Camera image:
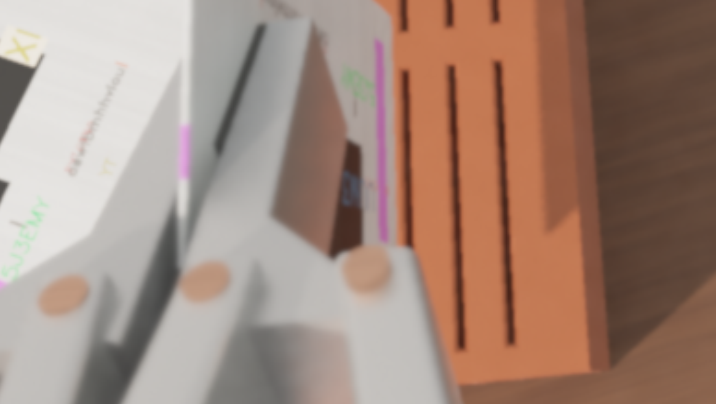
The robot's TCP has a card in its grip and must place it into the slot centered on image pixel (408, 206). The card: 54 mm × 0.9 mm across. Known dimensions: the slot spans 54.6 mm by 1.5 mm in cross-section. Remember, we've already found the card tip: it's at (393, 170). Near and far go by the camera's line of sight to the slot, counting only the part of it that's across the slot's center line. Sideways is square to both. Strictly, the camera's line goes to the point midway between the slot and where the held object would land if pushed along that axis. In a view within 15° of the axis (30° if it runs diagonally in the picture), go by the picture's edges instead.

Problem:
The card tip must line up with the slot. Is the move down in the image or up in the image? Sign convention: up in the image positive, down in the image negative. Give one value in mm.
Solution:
-4.2
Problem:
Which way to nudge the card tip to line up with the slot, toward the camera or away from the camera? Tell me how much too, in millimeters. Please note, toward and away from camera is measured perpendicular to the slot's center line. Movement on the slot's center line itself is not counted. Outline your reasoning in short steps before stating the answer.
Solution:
Tip at (393, 170), slot at (408, 206)
Gap along the axis ≈ 30.9 mm
Pushed straight in, it lands at (432, 193)
Its miss has a component of 15.2 px toward the camera
Scale that way ≈ 4.99 px/mm
Offset = 15.2 / 4.99 = 3.0 mm
=> Away, 3.0 mm
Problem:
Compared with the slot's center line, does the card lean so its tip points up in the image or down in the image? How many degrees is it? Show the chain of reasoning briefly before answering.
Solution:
Tip at (393, 170)
50 mm back along its center line: (297, 123)
If it were straight, that would be at (299, 115)
The difference has a component of 7.8 px down in the image
At about 7.77 px/mm, that's 7.8 / 7.77 = 1.0 mm
Its back end leans asin(1.0 / 50) = 1° that way, so its tip points up in the image
=> Up, 1°
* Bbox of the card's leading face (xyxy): [386, 24, 399, 326]
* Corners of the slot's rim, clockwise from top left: (401, 72), (408, 72), (415, 349), (407, 349)
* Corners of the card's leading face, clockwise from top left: (386, 25), (391, 24), (399, 326), (394, 326)
